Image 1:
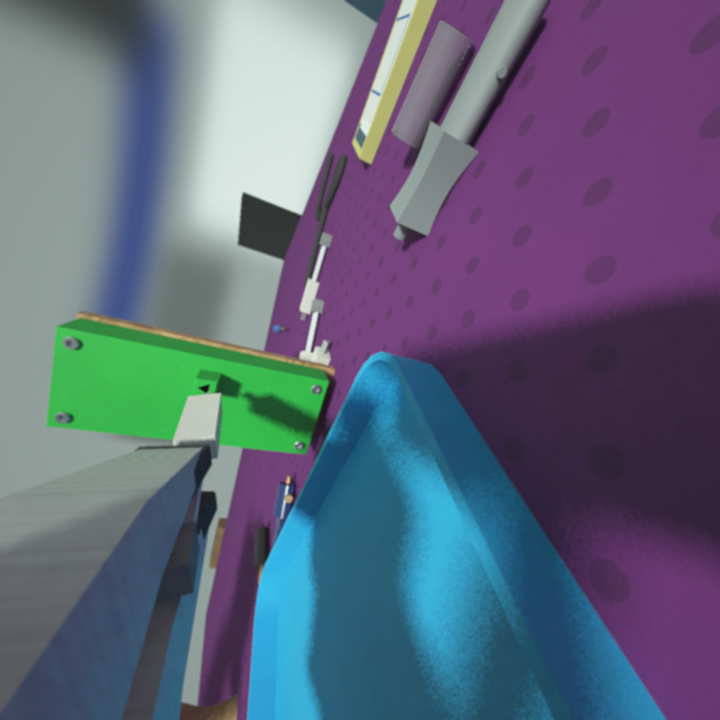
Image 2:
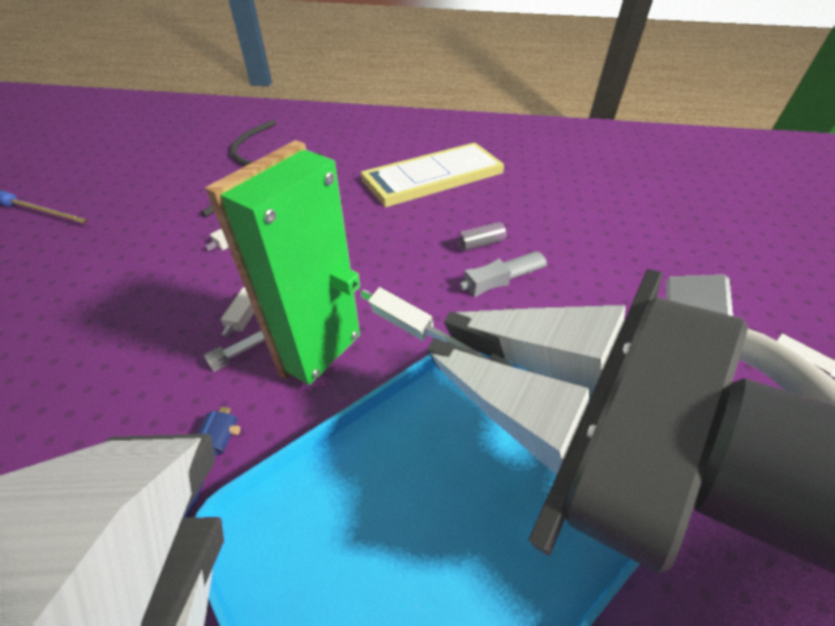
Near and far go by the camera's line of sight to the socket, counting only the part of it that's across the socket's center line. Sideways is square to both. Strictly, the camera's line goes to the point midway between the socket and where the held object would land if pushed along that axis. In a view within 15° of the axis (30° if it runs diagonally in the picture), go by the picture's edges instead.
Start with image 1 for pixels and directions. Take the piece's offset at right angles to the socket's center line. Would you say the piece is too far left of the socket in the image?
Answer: No

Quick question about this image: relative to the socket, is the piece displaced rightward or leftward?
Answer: It's displaced rightward.

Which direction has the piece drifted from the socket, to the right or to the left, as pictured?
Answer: It has drifted to the right.

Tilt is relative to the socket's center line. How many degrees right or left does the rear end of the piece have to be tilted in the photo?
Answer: 4° left.

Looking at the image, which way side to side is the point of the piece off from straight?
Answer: Left

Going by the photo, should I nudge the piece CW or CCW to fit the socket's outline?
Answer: Nudge it 16° CW.

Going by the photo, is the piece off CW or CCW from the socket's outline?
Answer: It's off 16° CCW.
